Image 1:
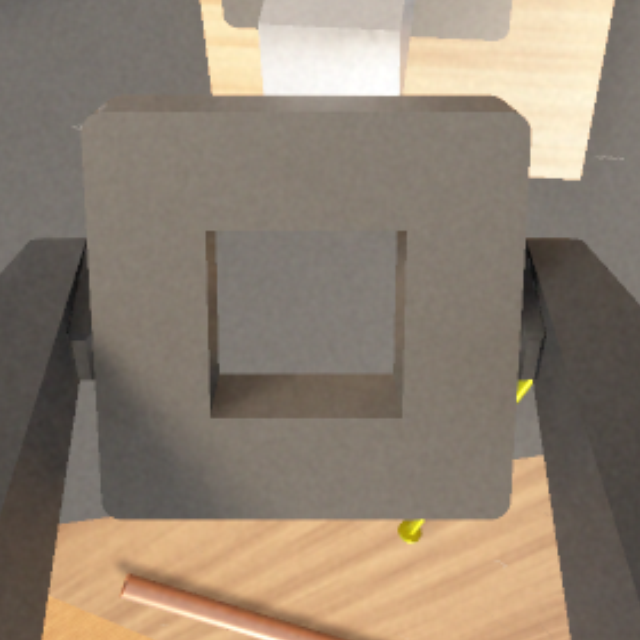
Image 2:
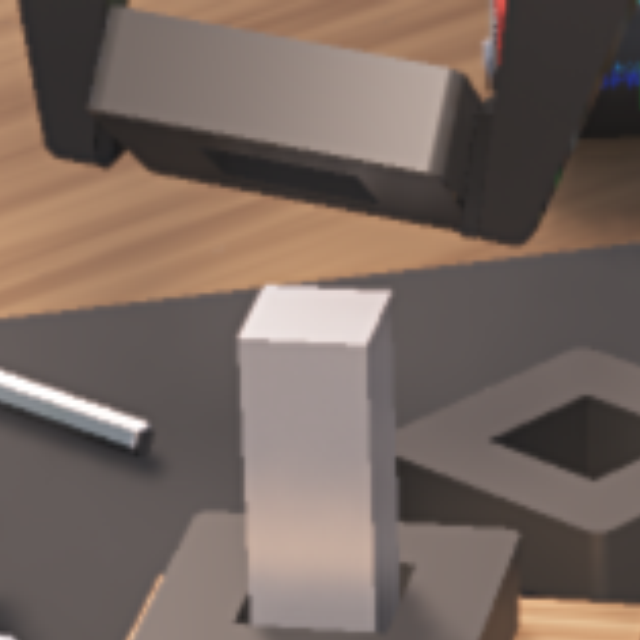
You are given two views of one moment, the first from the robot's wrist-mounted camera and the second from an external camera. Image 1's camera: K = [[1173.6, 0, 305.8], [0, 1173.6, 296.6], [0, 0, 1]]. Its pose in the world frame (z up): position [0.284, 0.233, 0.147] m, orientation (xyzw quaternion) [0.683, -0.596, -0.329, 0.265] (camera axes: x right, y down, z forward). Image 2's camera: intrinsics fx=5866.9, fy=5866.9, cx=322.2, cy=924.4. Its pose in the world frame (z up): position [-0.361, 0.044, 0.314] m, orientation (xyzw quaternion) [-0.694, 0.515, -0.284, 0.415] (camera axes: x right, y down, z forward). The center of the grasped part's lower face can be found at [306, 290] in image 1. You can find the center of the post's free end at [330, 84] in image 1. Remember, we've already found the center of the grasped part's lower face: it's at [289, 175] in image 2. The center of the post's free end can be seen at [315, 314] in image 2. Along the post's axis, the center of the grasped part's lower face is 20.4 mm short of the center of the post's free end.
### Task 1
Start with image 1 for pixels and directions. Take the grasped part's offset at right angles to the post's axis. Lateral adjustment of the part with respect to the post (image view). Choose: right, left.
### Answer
Left

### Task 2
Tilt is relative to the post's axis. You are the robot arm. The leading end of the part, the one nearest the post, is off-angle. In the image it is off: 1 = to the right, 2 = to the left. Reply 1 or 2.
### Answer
2

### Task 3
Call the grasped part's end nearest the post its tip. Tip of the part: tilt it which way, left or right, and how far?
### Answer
3° to the right

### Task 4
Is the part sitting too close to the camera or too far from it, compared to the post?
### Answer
Too far

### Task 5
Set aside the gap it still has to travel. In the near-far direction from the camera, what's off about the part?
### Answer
It's too far from the camera.

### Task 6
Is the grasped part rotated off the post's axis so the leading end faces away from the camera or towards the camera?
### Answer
Away
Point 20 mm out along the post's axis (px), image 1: [304, 220]
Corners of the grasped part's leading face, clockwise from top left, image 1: [101, 94], [510, 94], [491, 468], [120, 468]
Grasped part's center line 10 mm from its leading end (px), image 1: [306, 322]
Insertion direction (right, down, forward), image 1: [0.13, -0.75, 0.64]
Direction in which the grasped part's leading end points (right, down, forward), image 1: [0.00, -0.29, 0.96]
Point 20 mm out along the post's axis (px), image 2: [308, 145]
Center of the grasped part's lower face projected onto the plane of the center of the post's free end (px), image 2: [296, 349]
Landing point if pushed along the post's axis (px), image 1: [330, 151]

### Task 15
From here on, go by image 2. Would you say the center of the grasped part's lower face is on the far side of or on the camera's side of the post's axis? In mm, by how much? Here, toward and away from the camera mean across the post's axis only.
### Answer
Camera's side, 9 mm

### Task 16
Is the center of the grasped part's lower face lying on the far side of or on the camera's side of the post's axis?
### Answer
Camera's side
